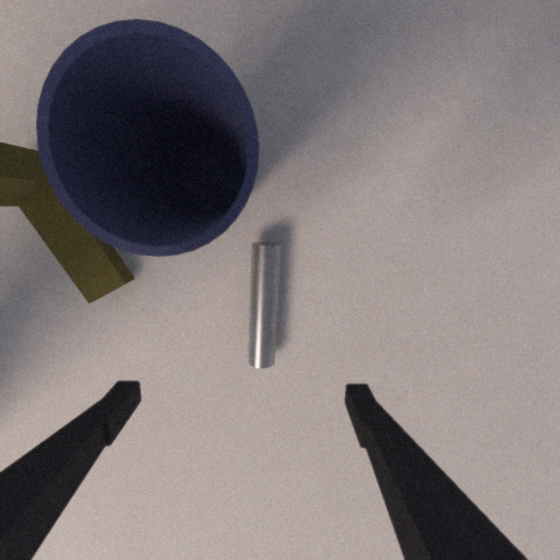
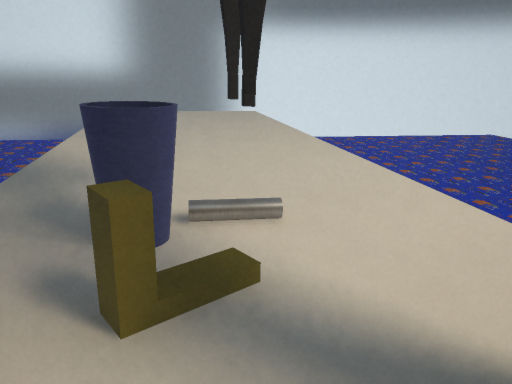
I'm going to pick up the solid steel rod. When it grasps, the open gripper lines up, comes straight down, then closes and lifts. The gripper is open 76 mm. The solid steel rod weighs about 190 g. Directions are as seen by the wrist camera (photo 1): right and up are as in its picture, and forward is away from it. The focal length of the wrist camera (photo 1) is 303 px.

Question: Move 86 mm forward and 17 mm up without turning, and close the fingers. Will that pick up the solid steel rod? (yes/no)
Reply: no
